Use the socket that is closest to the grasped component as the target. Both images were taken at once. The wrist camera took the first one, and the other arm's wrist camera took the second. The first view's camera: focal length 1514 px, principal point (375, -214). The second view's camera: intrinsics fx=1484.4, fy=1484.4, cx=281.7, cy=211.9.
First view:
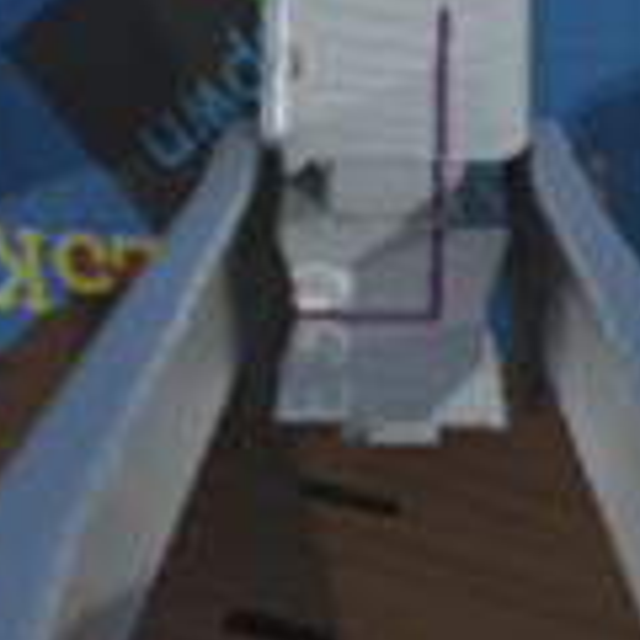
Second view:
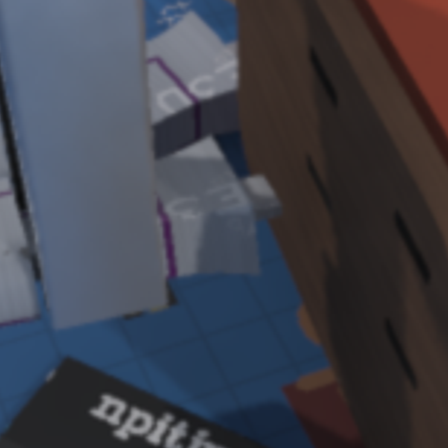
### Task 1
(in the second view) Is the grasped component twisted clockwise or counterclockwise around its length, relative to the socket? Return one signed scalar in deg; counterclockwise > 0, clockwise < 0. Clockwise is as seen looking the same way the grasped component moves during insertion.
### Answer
+18

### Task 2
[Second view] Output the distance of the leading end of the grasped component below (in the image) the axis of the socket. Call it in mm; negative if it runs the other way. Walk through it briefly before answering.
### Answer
Tip at (271, 195), socket at (319, 183)
Gap along the axis ≈ 7.1 mm
Pushed straight in, it lands at (311, 186)
Its miss has a component of 1.3 px toward the bottom of the picture
Scale that way ≈ 5.8 px/mm
Offset = 1.3 / 5.8 = 0.2 mm
Answer: +0.2

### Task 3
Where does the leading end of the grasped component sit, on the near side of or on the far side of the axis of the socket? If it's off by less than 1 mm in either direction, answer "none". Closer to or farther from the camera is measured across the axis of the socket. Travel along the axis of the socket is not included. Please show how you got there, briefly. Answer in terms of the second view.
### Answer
The second view: tip at (271, 195), socket at (319, 183)
The first view: tip at (389, 436), socket at (349, 498)
Let g be the gap along the axis, d the offset away from the second view's camera, and s the offset downward in the second view
s ≈ 0.2 mm
In the second view it looks 8.4 mm out along the axis: 0.97 g + 0.25 d = 8.4
In the first view it looks 5.2 mm across the axis (right is positive): 0.9 d - 0.44 s = 5.2
Solving: g = 7.1 mm, d = 5.9 mm
Answer: far side

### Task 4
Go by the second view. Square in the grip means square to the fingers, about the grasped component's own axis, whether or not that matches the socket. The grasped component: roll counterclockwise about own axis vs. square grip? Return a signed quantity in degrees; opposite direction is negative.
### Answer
0

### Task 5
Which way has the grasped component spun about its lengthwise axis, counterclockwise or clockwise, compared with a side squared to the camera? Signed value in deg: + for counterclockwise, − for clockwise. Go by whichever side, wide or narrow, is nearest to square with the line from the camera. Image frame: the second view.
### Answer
-28

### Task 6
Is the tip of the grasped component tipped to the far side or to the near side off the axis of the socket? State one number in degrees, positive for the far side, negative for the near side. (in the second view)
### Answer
-1
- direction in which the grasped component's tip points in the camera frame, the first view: [-0.01, 0.97, 0.23]
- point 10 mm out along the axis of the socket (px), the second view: (262, 195)
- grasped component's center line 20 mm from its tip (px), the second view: (159, 218)
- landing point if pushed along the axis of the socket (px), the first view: (389, 483)
